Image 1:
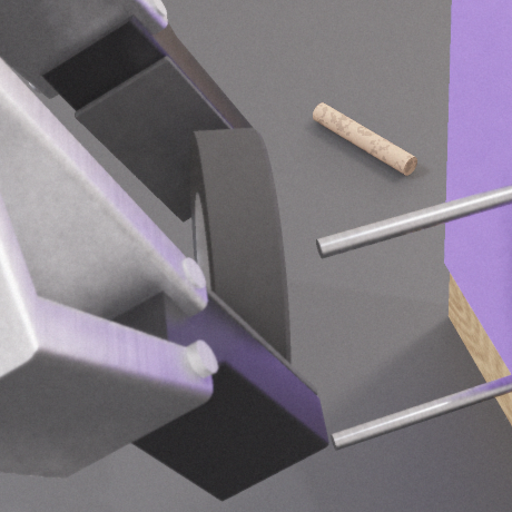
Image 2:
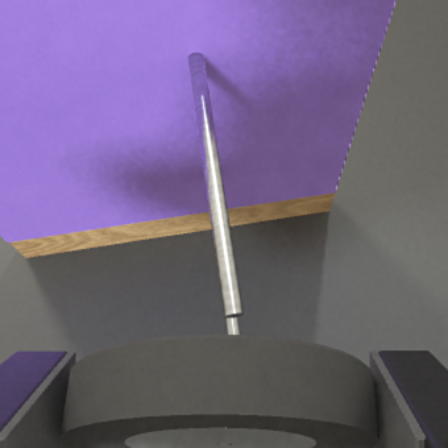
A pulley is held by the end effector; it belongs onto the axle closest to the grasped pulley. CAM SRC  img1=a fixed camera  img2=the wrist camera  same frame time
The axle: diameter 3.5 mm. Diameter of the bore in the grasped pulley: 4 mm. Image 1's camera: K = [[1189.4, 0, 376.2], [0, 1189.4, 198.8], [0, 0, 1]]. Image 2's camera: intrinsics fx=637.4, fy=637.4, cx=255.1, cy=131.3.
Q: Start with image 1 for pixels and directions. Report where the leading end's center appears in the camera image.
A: (267, 279)
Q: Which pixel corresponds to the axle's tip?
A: (319, 249)
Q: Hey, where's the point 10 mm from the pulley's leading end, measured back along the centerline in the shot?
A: (211, 284)
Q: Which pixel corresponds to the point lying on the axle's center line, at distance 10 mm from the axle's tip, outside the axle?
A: (264, 264)
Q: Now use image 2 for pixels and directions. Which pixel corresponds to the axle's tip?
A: (234, 315)
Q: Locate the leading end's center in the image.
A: (222, 376)
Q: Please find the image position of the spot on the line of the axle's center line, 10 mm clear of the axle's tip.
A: (242, 373)
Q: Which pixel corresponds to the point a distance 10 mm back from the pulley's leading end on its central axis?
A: (221, 436)
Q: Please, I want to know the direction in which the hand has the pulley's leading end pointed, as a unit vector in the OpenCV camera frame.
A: [0.00, -0.83, 0.56]
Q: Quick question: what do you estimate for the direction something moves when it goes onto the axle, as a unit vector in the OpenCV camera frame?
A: [-0.16, -0.87, 0.46]
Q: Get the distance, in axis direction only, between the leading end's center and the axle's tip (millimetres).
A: 8.9 mm
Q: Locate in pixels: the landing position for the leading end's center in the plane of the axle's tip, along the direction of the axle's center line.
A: (216, 327)
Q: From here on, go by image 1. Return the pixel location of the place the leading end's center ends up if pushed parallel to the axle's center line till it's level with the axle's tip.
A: (315, 266)
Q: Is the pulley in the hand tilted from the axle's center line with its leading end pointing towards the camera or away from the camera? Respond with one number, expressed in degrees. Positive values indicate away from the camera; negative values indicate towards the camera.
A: -2
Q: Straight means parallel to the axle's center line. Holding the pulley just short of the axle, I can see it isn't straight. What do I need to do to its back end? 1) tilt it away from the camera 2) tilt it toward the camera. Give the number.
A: 2
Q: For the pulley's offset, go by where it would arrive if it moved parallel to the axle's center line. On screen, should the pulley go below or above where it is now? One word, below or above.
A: above
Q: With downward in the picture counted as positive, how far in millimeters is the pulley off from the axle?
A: +2.7 mm
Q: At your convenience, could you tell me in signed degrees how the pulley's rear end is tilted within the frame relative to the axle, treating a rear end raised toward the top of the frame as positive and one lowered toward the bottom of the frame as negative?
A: +11°
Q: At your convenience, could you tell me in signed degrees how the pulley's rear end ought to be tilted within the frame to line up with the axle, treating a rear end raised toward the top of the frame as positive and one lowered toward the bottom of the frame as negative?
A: -11°
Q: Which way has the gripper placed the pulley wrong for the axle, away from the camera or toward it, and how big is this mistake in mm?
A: Away from the camera, 8.1 mm.
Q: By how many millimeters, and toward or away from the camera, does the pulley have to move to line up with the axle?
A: 8.1 mm toward the camera.
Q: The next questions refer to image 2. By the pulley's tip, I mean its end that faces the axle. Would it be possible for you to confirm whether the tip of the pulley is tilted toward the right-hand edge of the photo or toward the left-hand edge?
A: It is tilted toward the right-hand edge.
